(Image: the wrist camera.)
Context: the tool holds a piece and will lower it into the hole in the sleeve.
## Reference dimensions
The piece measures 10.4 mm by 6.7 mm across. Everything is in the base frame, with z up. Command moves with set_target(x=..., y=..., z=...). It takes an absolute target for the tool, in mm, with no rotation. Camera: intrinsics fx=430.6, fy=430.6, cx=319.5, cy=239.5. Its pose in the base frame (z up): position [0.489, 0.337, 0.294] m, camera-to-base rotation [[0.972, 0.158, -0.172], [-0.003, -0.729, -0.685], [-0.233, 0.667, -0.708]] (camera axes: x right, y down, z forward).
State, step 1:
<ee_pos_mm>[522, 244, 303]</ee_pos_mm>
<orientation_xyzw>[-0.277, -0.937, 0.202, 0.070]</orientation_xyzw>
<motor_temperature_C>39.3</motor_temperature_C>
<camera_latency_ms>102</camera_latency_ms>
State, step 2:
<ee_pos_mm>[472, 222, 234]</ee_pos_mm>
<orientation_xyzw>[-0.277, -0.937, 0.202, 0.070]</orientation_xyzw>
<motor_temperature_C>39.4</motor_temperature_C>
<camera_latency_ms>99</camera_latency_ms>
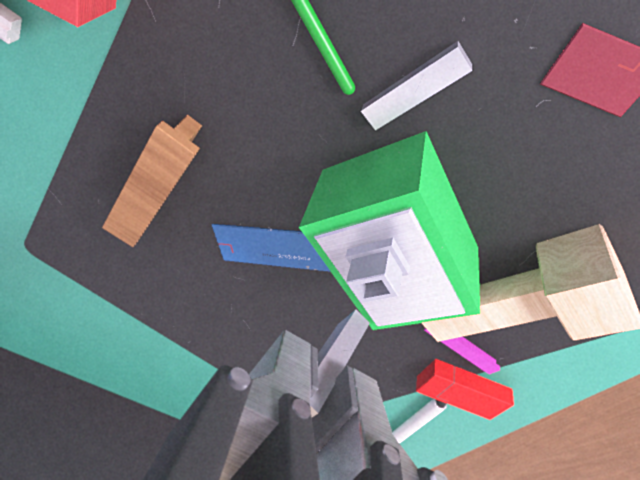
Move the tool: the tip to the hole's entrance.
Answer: set_target(x=476, y=220, z=215)
